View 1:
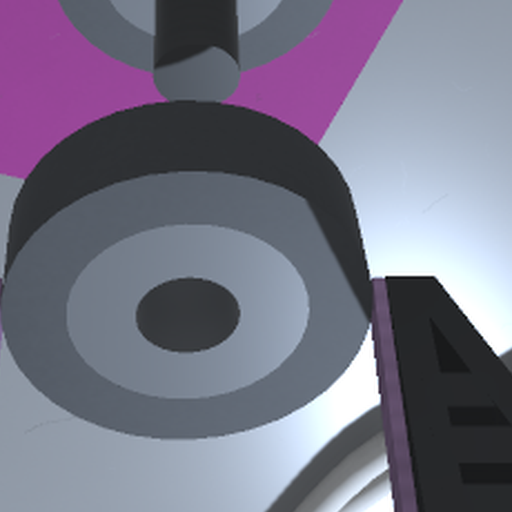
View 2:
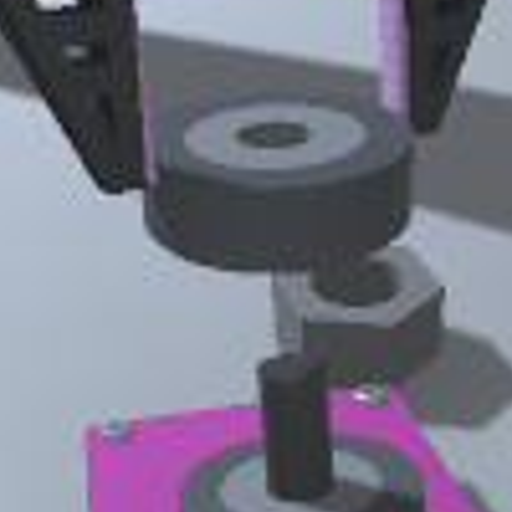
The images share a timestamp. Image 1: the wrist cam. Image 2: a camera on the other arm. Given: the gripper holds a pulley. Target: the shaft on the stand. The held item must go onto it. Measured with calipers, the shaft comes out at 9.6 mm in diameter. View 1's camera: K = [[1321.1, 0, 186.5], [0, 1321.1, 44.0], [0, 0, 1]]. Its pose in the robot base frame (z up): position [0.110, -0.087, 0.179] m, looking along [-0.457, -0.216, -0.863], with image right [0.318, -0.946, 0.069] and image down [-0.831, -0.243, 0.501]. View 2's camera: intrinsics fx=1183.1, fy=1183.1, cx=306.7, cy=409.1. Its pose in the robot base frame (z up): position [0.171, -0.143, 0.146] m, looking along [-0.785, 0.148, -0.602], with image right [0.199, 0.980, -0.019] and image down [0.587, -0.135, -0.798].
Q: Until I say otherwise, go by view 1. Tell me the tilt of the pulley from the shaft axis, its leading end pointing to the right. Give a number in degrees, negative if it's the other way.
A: -2
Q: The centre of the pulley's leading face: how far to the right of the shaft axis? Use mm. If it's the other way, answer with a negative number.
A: -1
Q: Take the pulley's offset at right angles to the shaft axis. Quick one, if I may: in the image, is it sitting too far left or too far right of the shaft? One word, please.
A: left
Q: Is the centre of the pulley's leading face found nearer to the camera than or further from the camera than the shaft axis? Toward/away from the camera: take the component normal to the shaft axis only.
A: Further
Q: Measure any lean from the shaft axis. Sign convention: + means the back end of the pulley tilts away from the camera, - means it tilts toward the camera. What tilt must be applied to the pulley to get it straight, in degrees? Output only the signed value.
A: +8
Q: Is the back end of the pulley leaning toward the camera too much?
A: Yes
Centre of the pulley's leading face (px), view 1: (183, 235)
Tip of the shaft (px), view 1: (196, 76)
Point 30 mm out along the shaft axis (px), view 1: (198, 296)
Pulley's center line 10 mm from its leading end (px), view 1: (187, 306)
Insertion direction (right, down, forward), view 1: [0.00, -0.67, 0.75]
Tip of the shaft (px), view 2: (292, 366)
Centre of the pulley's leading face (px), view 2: (278, 217)
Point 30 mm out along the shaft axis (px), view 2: (276, 144)
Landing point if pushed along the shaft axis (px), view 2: (288, 356)
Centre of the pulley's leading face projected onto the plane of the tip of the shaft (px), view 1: (183, 99)
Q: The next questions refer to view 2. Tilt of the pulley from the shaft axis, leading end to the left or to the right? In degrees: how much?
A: Left, 2°
